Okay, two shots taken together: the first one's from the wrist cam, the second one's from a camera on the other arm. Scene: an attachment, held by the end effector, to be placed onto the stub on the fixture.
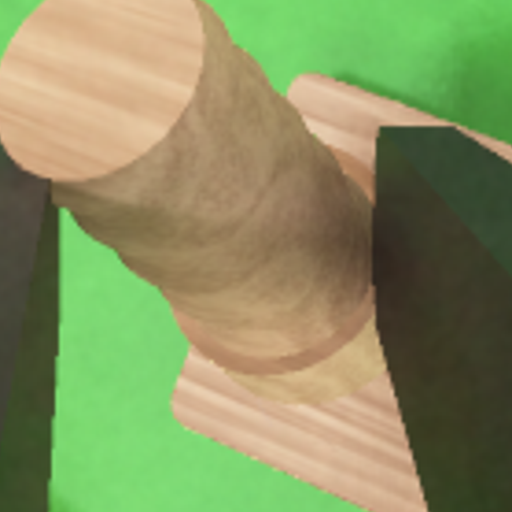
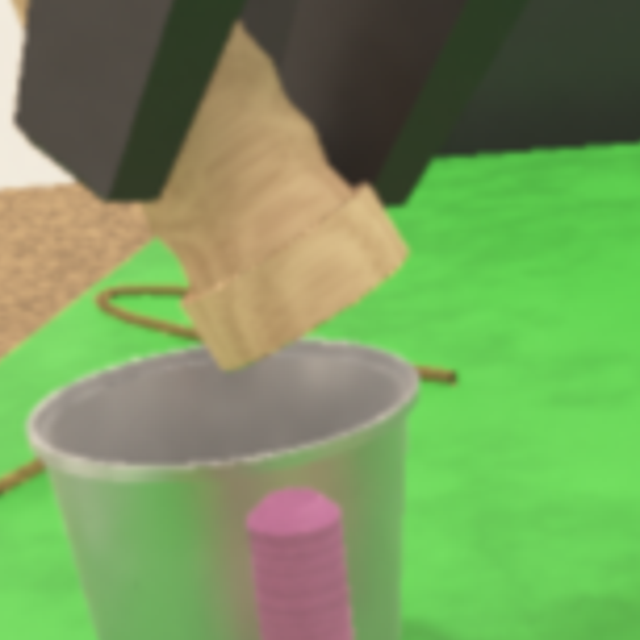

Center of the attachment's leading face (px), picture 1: (312, 288)
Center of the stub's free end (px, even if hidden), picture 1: (316, 242)
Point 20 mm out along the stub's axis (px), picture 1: (287, 241)
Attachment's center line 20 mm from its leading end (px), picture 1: (221, 196)
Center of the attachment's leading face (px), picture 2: (315, 312)
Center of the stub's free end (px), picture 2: (291, 498)
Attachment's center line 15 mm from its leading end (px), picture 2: (233, 184)
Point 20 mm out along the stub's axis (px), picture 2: (270, 313)
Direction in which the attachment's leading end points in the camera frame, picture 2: [0.55, 0.82, 0.16]
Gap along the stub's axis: 20.0 mm
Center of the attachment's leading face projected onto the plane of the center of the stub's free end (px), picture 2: (334, 499)
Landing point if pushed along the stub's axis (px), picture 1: (338, 283)
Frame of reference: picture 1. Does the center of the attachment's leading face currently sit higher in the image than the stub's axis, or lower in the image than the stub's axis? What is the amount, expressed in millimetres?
4.1 mm lower
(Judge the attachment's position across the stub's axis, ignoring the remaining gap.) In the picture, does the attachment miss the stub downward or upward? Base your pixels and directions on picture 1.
It misses downward in the picture.
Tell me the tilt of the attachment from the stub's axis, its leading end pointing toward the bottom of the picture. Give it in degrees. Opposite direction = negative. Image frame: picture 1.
+22
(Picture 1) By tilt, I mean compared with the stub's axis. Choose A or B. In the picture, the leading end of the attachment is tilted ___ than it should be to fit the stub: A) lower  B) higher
A
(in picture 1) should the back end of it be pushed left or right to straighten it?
right
